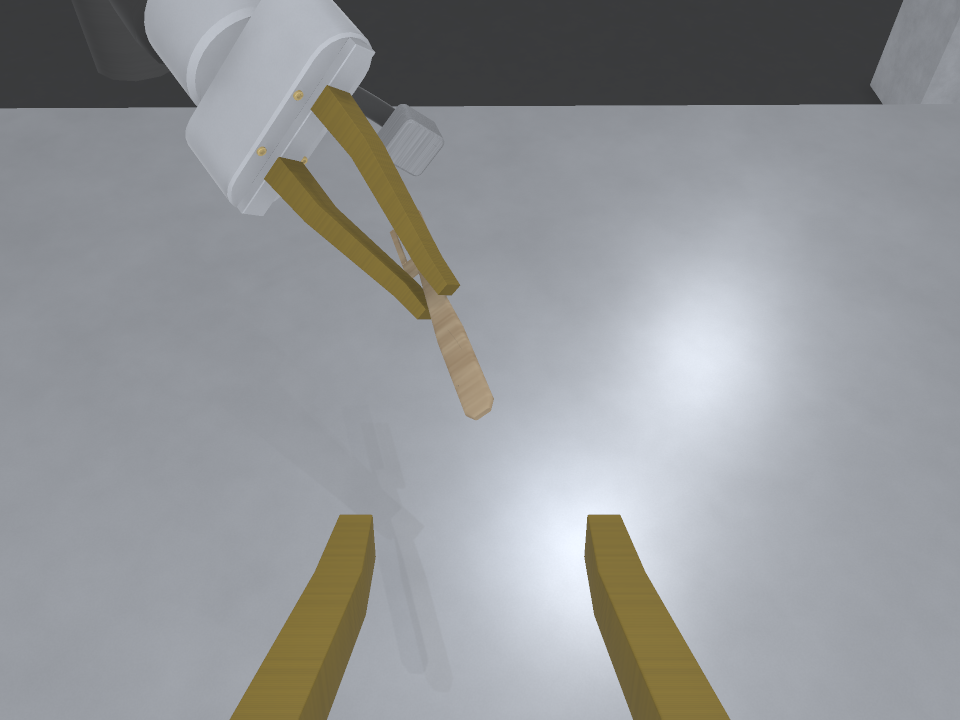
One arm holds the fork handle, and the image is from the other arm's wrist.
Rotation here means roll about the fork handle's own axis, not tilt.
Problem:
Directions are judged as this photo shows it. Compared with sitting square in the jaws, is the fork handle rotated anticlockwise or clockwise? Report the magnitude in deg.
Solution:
Clockwise, 16°
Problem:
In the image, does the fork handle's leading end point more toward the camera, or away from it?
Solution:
Toward
